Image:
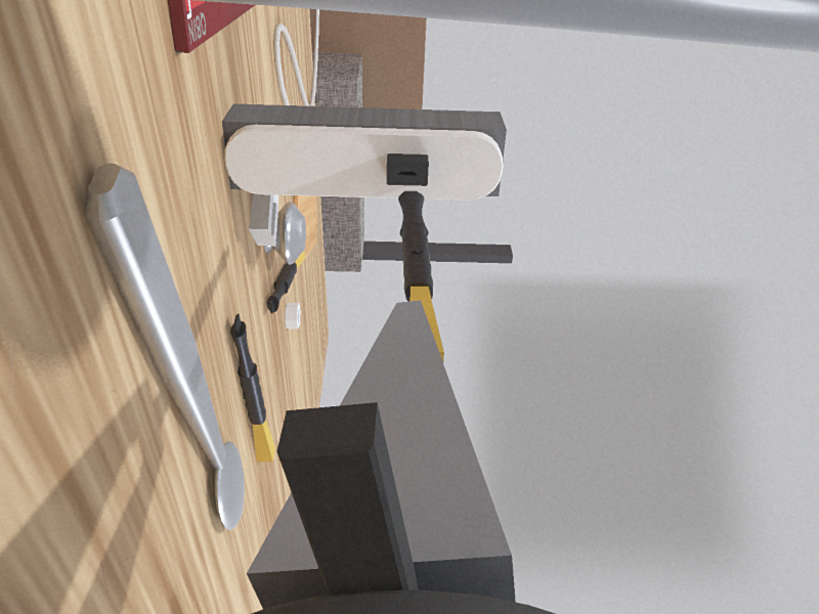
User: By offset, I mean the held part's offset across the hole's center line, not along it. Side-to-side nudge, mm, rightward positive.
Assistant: -1.0 mm
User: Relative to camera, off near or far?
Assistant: Far
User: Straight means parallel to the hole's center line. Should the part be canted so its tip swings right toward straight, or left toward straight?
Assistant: Right
